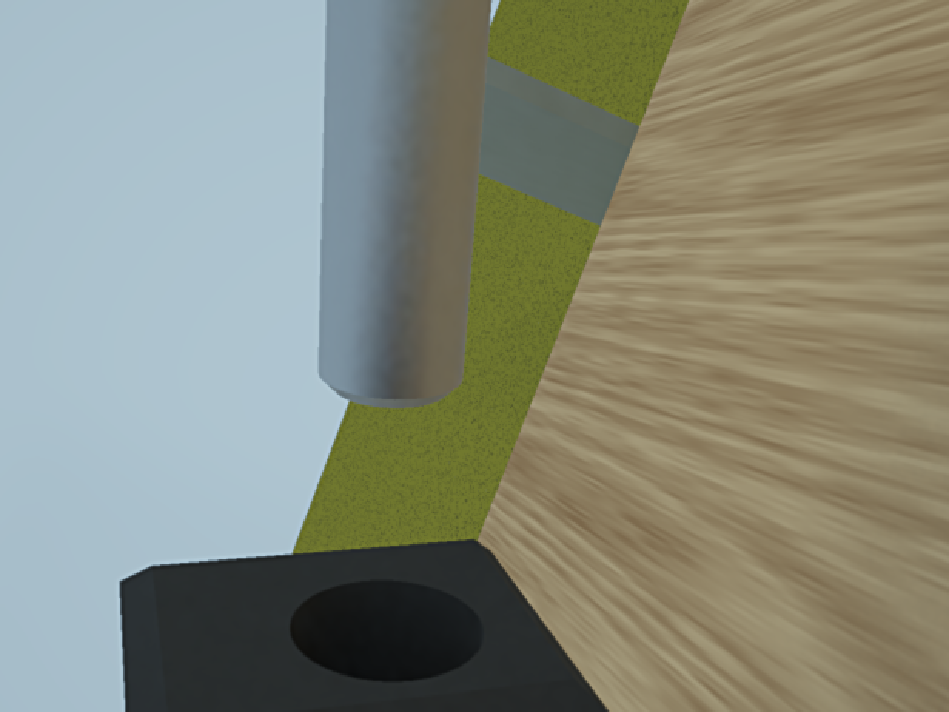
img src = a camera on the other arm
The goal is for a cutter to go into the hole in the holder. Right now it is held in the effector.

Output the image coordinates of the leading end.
x=389, y=387
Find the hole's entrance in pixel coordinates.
x=387, y=626
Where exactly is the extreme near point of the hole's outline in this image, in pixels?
x=385, y=681
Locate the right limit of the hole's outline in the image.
x=483, y=630
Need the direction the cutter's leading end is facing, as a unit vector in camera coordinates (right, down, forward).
[-0.05, 0.92, 0.39]
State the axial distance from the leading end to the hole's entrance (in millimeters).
7.6 mm
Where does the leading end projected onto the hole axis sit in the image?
x=391, y=520
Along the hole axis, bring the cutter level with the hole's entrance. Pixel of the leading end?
x=386, y=469
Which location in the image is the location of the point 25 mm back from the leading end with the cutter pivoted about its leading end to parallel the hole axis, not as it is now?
x=402, y=79
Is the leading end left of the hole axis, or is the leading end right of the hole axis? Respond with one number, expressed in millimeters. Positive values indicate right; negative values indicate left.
-0.5
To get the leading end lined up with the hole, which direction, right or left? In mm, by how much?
Right, 0.5 mm
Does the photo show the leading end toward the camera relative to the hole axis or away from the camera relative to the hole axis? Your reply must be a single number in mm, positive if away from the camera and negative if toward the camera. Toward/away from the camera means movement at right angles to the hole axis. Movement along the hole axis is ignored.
26.6
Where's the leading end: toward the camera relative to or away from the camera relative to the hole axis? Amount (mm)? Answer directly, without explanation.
Away, 26.6 mm
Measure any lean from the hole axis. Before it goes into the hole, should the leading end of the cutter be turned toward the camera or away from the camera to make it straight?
toward
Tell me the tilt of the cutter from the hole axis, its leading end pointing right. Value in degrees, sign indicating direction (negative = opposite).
0
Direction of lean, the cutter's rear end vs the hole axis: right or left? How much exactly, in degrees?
0°
